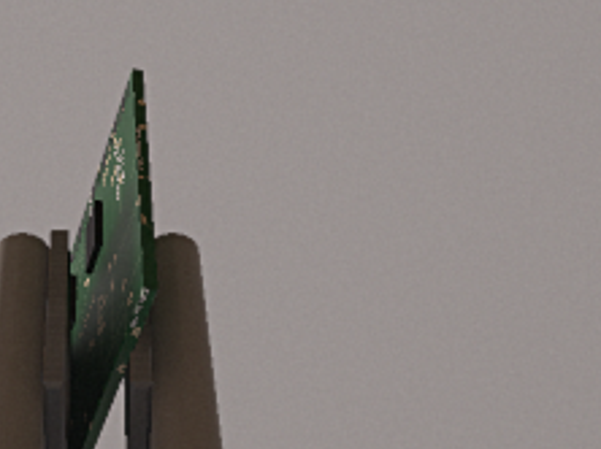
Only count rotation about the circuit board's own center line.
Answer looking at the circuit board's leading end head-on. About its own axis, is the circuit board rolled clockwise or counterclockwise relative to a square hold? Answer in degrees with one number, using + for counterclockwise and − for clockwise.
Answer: 14.9

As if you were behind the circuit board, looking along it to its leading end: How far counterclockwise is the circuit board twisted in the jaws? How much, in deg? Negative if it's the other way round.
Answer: -14.9

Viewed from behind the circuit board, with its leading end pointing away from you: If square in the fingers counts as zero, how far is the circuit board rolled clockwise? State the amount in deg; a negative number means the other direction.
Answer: 14.9
